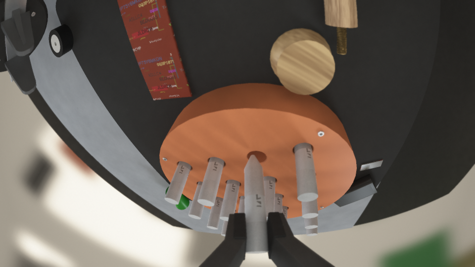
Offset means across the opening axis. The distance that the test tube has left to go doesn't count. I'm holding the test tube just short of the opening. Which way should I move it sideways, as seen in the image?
Right.
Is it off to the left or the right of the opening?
left
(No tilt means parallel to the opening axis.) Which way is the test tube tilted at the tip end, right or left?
Left
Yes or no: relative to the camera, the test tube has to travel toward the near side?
No
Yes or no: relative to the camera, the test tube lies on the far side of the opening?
No
